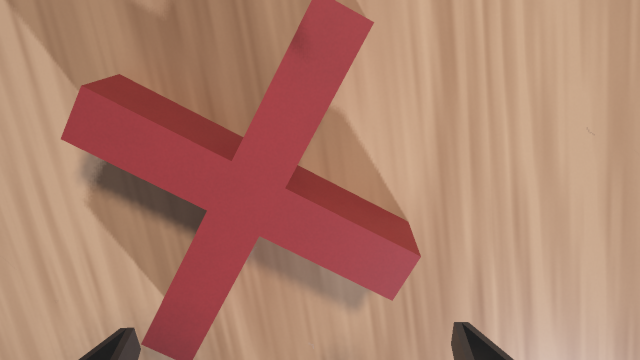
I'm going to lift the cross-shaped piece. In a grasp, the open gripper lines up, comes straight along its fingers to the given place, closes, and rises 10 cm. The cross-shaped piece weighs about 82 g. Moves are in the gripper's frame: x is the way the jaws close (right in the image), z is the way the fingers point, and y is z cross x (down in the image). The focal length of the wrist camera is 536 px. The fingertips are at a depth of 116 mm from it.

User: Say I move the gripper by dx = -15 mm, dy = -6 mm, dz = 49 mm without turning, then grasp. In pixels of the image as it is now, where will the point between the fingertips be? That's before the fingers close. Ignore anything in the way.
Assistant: [249, 189]

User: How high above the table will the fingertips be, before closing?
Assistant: 22 mm

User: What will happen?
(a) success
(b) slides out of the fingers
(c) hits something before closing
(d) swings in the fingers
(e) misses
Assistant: a
